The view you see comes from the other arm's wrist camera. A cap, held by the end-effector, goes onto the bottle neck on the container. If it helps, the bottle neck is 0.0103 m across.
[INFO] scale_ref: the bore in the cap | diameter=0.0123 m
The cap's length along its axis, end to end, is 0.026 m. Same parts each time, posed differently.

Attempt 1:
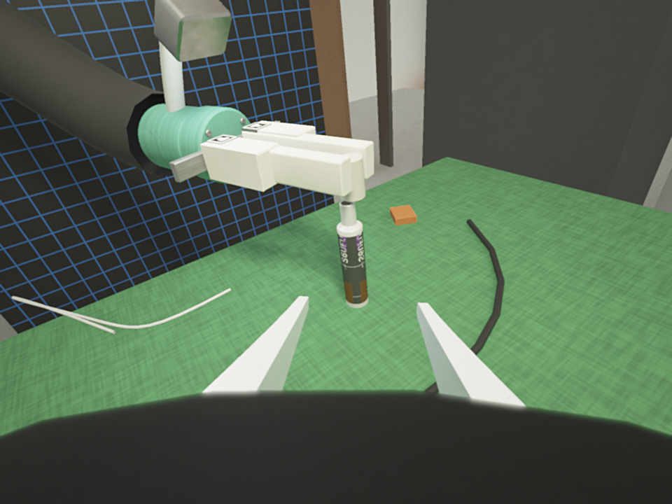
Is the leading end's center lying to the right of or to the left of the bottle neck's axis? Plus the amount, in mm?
4.3 mm right
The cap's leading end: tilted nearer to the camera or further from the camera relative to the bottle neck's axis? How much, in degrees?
1° further
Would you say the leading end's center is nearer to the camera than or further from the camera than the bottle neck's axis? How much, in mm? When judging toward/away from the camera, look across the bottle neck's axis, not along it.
1.6 mm further
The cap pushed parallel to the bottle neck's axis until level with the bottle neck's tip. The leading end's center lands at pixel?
(353, 201)

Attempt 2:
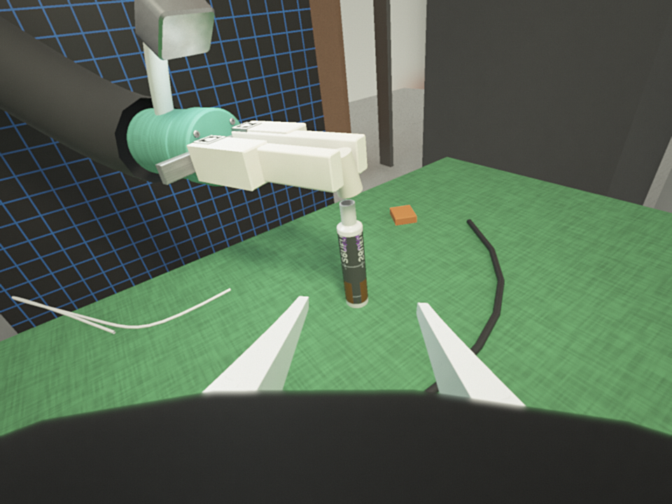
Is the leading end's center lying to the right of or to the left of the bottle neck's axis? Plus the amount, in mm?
2.8 mm right
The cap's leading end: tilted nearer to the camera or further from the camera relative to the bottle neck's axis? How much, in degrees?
3° further
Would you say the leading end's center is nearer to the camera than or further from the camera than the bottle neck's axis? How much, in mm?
4.4 mm nearer
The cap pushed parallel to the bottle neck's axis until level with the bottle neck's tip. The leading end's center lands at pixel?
(351, 205)

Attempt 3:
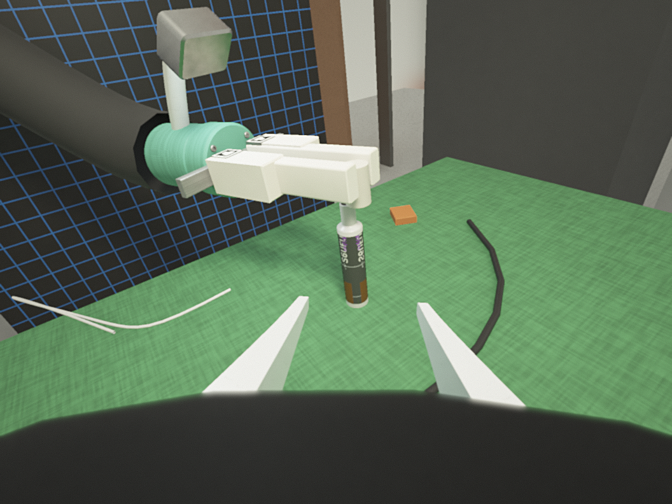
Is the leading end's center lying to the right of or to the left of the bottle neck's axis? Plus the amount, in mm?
7.5 mm right
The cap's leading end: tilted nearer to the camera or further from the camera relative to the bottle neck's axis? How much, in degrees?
1° nearer
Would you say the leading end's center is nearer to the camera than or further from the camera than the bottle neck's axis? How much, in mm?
3.0 mm nearer
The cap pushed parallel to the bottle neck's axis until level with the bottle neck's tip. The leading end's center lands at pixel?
(358, 203)

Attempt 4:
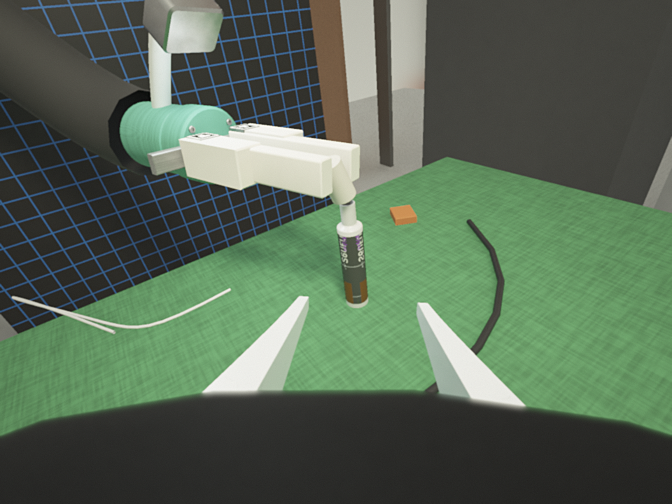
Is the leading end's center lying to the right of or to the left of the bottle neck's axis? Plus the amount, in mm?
1.3 mm left
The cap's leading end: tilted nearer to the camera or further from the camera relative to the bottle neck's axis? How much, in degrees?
9° further
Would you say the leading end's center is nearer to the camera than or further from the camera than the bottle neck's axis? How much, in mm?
1.3 mm nearer
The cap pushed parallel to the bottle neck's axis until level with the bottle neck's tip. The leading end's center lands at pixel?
(345, 203)

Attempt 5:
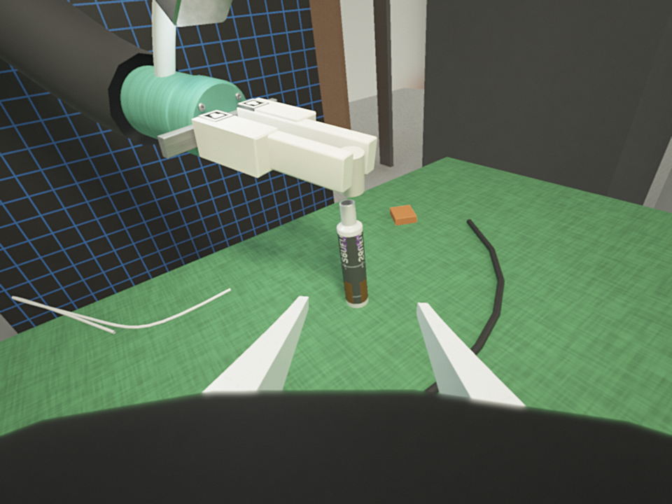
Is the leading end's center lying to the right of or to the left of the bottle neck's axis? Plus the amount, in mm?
3.7 mm right
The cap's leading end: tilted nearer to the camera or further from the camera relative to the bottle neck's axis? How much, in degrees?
10° further
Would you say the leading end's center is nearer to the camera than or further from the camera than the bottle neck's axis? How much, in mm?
0.3 mm nearer
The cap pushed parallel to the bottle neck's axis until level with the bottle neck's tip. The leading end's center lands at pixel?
(352, 202)

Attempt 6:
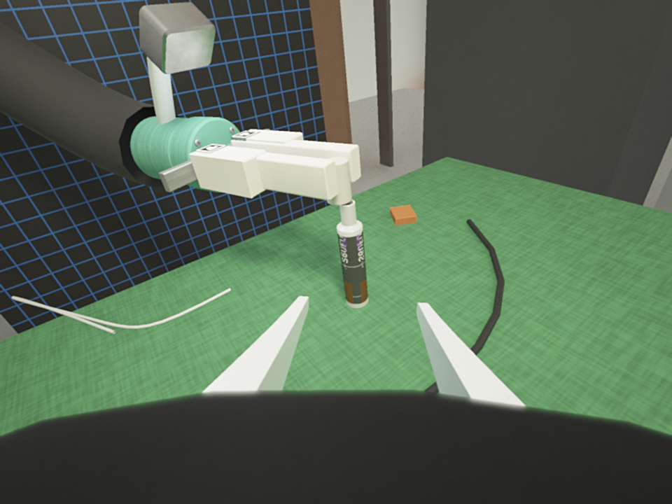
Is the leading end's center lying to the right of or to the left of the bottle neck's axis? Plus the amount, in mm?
4.8 mm left
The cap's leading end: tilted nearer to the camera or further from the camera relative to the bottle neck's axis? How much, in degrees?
2° nearer
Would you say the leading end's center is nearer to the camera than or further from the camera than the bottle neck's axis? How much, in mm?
1.4 mm further
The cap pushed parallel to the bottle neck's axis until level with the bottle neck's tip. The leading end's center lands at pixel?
(339, 202)

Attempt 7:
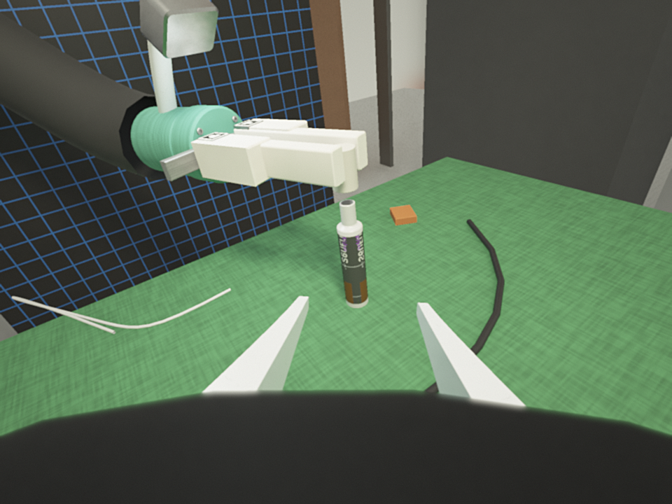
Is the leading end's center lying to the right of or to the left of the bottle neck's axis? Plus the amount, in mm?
0.0 mm
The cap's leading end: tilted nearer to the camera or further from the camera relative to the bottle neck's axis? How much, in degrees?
0°
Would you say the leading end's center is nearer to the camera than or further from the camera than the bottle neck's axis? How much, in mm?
0.0 mm
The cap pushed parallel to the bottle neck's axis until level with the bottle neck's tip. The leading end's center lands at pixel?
(347, 202)

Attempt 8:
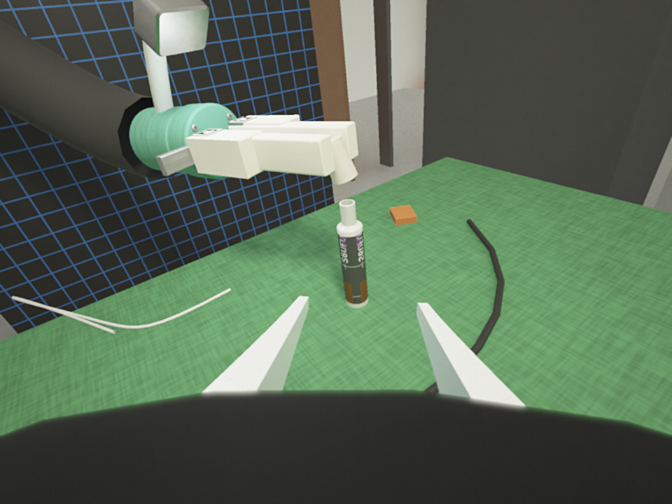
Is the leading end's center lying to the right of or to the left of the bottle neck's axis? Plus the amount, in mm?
1.0 mm right
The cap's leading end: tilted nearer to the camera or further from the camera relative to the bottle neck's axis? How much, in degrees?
8° nearer
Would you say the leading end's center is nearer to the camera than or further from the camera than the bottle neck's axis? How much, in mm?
4.9 mm further
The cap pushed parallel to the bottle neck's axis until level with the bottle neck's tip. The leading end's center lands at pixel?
(348, 199)
